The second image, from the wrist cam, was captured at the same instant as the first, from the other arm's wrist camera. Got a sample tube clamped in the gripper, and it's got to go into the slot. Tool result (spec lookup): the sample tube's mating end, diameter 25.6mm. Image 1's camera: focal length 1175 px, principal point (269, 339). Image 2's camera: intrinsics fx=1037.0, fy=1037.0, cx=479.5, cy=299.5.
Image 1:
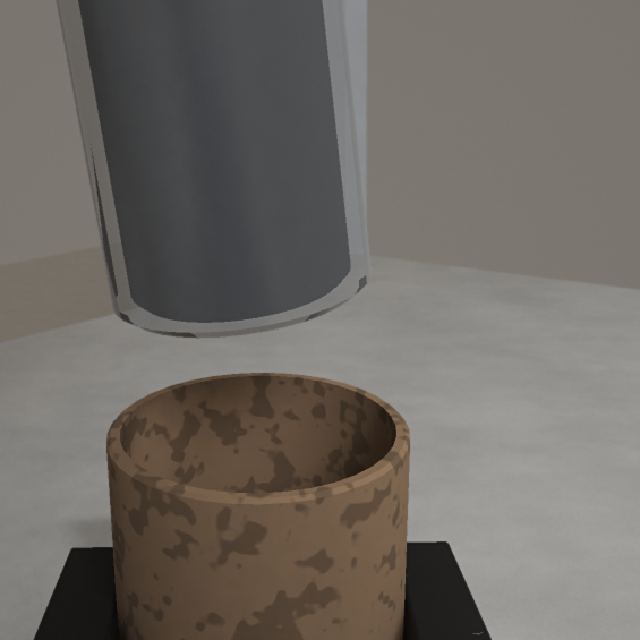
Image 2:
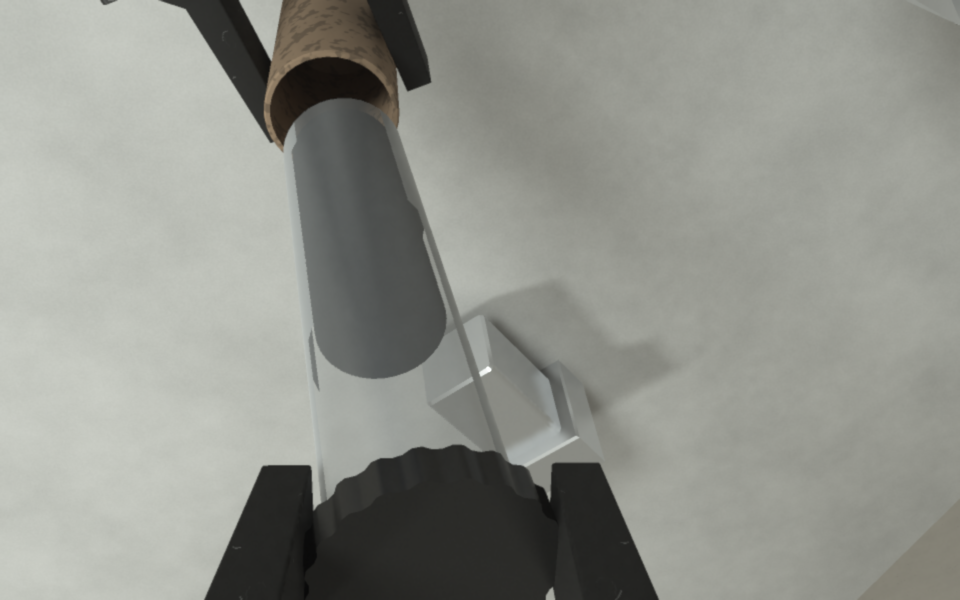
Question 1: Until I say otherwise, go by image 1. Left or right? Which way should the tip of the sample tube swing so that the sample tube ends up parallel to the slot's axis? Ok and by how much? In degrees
left, 7°
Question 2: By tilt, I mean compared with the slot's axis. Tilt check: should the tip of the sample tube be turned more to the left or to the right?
left
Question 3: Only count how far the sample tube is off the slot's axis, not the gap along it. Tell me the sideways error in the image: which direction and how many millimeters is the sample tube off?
Left, 1 mm
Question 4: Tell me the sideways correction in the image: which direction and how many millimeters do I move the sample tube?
Right, 1 mm
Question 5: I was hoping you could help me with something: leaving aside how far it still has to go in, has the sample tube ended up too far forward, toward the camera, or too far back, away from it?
back
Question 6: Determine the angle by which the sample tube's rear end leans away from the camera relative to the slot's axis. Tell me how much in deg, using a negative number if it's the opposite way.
0
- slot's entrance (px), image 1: (258, 428)
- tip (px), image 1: (243, 294)
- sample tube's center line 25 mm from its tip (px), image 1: (206, 36)
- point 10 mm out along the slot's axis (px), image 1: (256, 334)
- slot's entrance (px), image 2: (332, 114)
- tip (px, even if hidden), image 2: (343, 152)
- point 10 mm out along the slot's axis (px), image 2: (331, 134)
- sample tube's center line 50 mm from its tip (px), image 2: (369, 272)
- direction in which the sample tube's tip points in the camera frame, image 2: [-0.20, -0.54, 0.82]
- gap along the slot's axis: 0.013 m
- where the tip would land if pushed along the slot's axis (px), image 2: (343, 125)
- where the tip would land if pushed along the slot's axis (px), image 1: (245, 414)
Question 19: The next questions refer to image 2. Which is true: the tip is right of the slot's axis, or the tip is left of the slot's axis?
right
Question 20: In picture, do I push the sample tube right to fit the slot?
No
